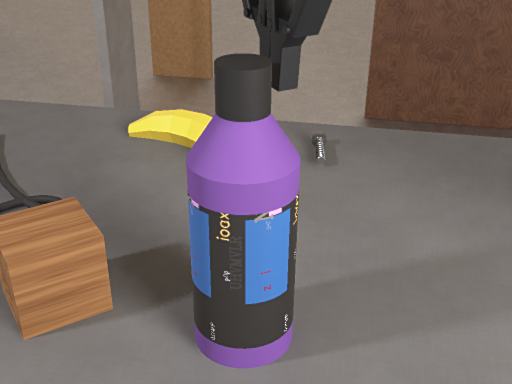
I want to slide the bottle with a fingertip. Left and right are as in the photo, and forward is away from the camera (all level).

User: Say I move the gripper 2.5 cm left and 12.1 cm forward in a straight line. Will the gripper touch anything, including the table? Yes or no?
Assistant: No
